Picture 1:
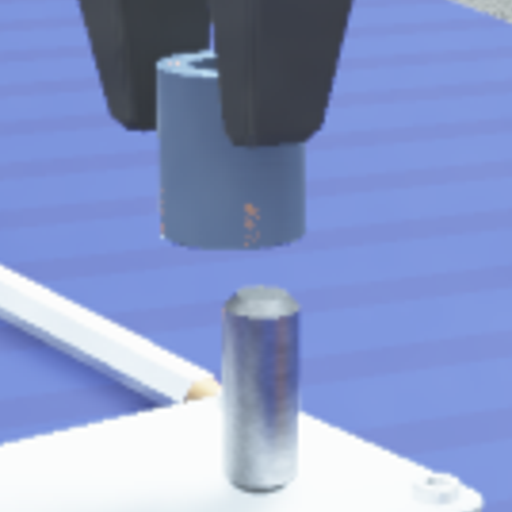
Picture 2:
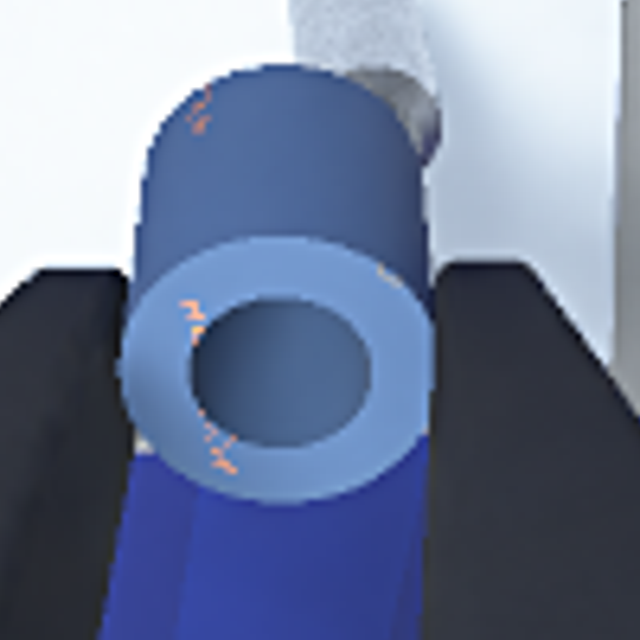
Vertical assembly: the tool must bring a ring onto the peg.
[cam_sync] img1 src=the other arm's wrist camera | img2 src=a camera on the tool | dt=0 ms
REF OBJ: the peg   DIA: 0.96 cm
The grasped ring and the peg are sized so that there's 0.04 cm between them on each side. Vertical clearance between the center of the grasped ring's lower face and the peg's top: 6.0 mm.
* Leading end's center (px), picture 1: (233, 234)
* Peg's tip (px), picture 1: (261, 293)
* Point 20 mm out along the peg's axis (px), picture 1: (263, 133)
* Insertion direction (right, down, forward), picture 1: [-0.05, 0.95, 0.32]
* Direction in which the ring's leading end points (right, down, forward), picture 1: [-0.02, 0.96, 0.29]
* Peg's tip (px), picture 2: (373, 141)
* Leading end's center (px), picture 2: (282, 187)
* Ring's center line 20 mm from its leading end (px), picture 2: (280, 363)
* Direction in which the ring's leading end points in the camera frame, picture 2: [-0.06, -0.49, 0.87]
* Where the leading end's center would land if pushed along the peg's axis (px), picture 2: (278, 143)
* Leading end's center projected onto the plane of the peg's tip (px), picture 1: (233, 280)
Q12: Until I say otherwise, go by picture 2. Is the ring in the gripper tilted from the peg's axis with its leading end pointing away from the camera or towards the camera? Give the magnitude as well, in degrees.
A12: Away, 0.4°
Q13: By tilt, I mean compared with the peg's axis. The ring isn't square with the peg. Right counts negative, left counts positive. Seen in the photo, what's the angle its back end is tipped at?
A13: 2.7°
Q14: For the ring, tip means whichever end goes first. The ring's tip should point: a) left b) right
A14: a
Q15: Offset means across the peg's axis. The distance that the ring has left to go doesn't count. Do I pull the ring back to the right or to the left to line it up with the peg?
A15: right
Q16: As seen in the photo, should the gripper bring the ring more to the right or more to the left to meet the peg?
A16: It should bring it more to the right.
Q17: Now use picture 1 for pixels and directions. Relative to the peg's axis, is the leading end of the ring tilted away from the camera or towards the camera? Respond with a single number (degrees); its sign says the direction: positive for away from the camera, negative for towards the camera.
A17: -2.4
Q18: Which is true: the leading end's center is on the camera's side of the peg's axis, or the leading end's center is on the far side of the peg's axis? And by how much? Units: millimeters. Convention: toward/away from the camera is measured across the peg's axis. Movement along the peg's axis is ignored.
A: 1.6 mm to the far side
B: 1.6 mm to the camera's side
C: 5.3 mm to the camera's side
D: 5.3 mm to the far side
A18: D
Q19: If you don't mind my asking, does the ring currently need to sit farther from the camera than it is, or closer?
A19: closer
